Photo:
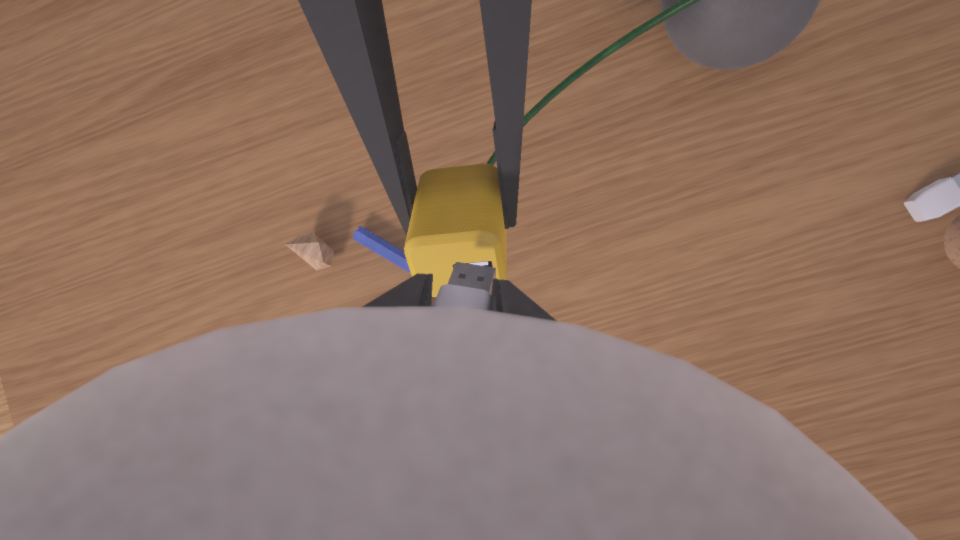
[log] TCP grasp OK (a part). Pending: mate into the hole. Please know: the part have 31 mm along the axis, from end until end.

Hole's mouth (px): (473, 268)
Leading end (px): (475, 269)
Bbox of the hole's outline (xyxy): [452, 260, 493, 275]
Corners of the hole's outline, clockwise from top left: (452, 264), (491, 260), (493, 272), (455, 275)
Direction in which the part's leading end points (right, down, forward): [0.20, -0.67, 0.71]
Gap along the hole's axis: 9 mm
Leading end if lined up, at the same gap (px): (471, 288)
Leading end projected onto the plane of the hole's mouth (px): (477, 249)
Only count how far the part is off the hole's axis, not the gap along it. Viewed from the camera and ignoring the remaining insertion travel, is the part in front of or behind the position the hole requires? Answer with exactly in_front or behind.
in_front
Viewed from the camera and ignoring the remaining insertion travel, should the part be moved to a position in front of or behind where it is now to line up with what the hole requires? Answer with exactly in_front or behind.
behind
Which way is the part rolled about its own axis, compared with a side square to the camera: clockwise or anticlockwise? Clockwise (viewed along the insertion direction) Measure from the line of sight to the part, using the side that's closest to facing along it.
Anticlockwise
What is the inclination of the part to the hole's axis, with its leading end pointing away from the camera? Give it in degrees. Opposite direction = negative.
-2
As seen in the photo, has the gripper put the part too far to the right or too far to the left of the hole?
It has put it too far to the right.
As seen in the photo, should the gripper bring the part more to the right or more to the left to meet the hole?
It should bring it more to the left.
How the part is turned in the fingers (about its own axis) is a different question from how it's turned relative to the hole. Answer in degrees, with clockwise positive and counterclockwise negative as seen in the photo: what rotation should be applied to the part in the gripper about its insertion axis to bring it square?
+4°
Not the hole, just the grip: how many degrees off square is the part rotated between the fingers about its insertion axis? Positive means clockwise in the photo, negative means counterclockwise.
-4°
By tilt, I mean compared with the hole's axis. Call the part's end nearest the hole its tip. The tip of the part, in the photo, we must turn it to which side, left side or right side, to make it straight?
left
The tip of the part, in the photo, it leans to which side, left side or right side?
right
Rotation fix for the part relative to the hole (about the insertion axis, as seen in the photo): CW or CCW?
CCW
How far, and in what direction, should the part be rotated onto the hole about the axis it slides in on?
9 degrees counterclockwise
